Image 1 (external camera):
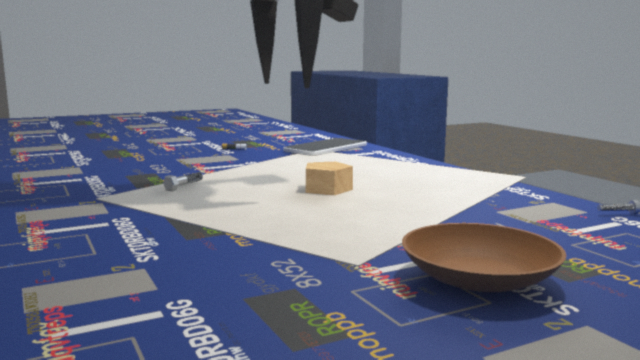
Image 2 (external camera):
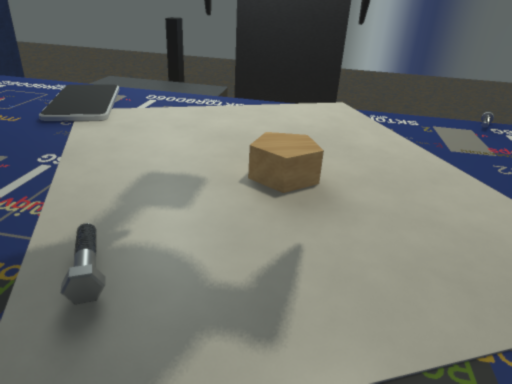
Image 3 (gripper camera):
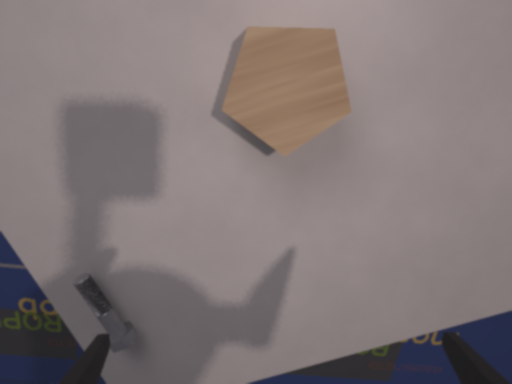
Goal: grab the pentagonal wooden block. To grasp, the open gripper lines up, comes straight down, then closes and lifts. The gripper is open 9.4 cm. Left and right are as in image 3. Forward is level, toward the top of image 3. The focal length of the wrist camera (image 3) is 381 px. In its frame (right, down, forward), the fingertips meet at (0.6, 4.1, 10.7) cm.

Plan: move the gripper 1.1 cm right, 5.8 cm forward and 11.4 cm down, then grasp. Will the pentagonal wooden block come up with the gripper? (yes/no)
yes
